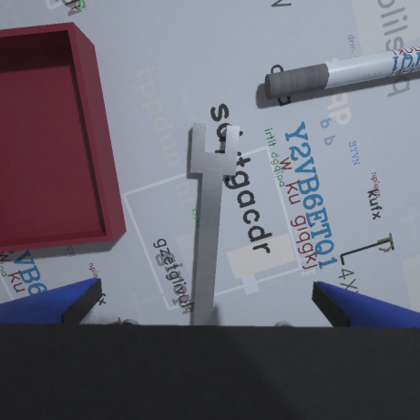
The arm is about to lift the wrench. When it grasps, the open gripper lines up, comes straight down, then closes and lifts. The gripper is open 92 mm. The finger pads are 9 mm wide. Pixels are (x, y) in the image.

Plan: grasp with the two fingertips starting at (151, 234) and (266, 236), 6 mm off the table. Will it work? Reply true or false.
true
